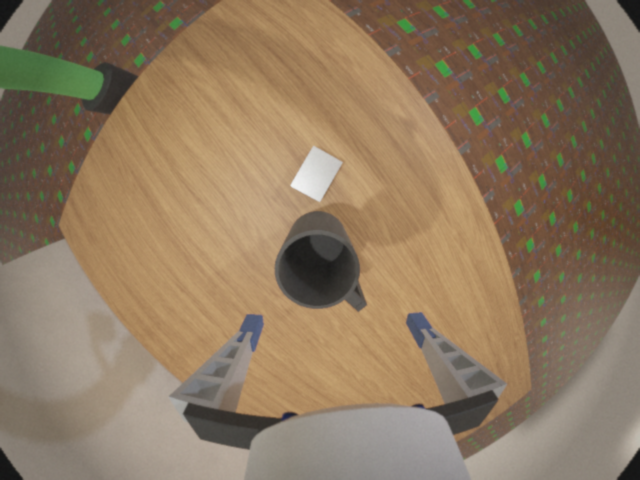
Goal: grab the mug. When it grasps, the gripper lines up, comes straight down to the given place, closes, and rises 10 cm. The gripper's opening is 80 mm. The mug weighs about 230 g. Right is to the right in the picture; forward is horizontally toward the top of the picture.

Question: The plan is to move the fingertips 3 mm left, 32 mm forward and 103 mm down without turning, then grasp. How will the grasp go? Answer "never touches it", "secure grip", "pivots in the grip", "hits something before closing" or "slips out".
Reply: slips out
